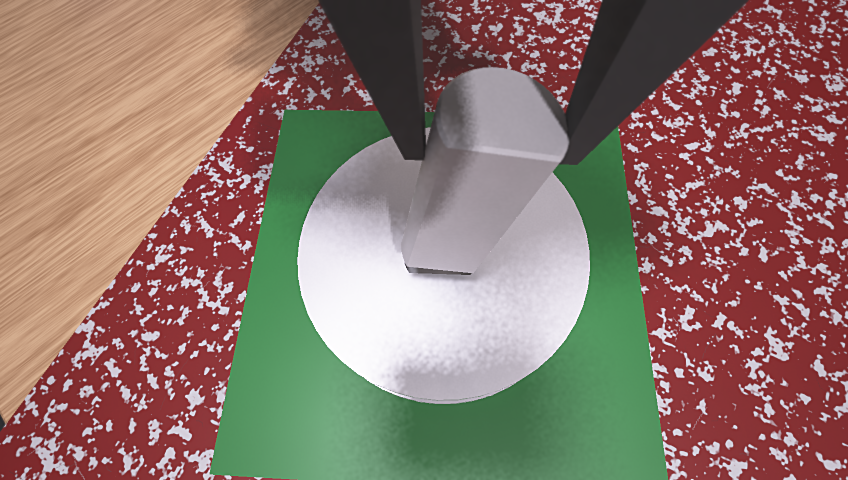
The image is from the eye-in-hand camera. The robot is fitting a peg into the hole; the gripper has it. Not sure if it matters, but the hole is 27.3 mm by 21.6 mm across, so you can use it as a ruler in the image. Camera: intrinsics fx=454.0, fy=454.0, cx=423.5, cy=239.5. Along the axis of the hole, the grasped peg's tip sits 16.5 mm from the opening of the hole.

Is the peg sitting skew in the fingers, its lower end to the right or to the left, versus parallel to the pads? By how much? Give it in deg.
Left, 10°
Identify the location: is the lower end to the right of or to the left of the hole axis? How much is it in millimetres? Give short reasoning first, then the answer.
Lower end at (441, 249), hole at (440, 253)
Gap along the axis ≈ 16.5 mm
Pushed straight in, it lands at (441, 265)
Its miss has a component of 0.7 px to the right
Scale that way ≈ 2.74 px/mm
Offset = 0.7 / 2.74 = 0.3 mm
Final answer: Right, 0.3 mm
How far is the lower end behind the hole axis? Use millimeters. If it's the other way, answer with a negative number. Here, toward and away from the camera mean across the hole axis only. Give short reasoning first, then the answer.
Lower end at (441, 249), hole at (440, 253)
Gap along the axis ≈ 16.5 mm
Pushed straight in, it lands at (441, 265)
Its miss has a component of 12.4 px toward the viewer
Scale that way ≈ 2.57 px/mm
Offset = 12.4 / 2.57 = 4.8 mm
Final answer: -4.8
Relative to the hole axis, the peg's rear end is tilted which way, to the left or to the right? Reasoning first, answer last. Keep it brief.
Lower end at (441, 249)
50 mm back along its center line: (479, 170)
If it were straight, that would be at (440, 167)
The difference has a component of 38.6 px to the right
At about 4.4 px/mm, that's 38.6 / 4.4 = 8.8 mm
Its rear end leans asin(8.8 / 50) = 10° that way, so its lower end points to the left
Final answer: Right
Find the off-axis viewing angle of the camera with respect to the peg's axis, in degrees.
23°
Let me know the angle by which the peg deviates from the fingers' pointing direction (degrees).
10°
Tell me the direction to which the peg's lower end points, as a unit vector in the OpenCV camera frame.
[-0.14, 0.38, 0.92]
